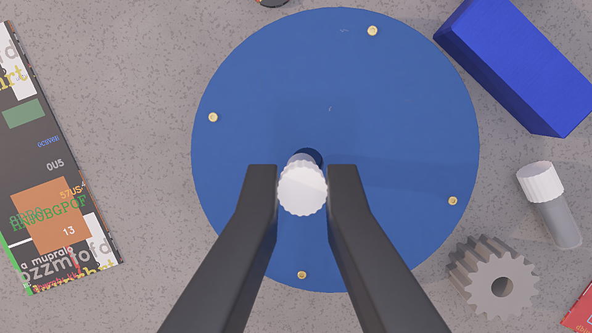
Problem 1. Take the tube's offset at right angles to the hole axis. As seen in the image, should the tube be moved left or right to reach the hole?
Right

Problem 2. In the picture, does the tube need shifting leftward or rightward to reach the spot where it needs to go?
It needs shifting rightward.
